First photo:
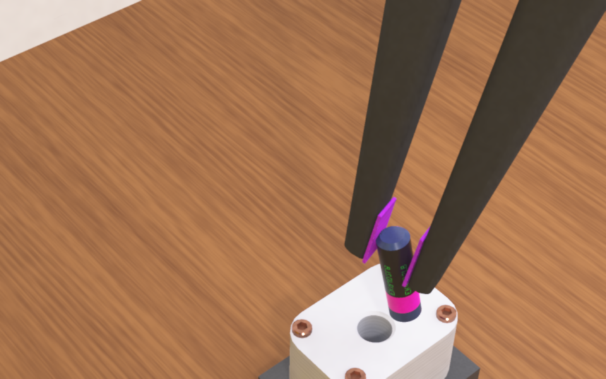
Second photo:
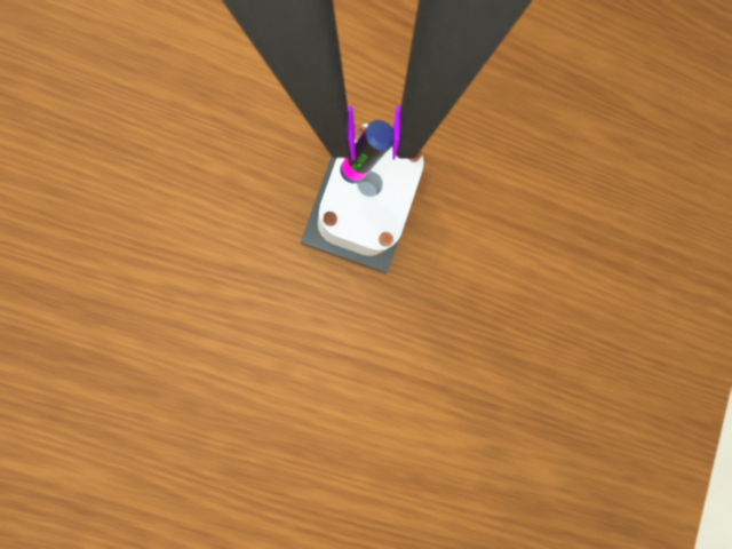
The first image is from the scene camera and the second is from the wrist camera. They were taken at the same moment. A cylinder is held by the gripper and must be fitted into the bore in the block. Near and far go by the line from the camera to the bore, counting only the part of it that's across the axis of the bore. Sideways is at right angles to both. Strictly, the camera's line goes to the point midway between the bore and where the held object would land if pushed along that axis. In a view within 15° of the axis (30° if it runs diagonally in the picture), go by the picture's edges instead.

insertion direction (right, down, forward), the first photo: [-0.02, 0.72, 0.69]
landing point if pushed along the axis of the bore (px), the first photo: x=402, y=339
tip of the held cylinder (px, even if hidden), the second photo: x=350, y=172
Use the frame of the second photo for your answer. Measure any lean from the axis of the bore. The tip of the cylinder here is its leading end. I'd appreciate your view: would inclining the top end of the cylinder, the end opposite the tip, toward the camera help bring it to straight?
Yes
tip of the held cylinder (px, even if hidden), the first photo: x=405, y=313
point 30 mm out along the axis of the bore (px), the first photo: x=381, y=260
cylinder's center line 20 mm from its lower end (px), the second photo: x=368, y=150
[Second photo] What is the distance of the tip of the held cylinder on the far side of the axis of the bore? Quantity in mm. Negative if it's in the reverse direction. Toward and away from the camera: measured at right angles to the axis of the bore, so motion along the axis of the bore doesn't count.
-3.8
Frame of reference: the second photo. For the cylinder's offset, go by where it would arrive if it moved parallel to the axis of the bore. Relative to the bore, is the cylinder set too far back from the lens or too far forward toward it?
Too far forward toward the lens, 3.8 mm.
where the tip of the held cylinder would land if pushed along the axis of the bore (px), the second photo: x=347, y=182
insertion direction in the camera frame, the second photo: [-0.15, 0.06, 0.99]
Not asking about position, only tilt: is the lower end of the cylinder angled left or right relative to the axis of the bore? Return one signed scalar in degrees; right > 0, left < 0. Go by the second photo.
-8.4
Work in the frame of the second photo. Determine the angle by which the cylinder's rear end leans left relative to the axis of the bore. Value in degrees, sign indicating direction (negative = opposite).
-8.4
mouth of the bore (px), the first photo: x=374, y=326
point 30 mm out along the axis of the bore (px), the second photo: x=384, y=157
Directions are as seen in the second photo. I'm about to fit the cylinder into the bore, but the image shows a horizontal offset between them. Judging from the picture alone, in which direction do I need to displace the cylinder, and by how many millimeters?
Right, 8.8 mm.
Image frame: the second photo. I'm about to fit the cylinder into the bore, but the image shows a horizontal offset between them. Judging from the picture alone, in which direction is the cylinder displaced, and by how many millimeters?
Left, 8.8 mm.
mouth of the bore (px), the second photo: x=370, y=183
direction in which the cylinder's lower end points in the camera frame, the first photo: [0.18, 0.74, 0.65]
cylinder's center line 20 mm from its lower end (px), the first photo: x=397, y=266
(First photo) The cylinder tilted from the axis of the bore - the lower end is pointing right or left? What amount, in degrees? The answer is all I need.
11.4 degrees right
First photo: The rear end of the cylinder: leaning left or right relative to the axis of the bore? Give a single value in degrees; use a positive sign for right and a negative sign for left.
-11.4
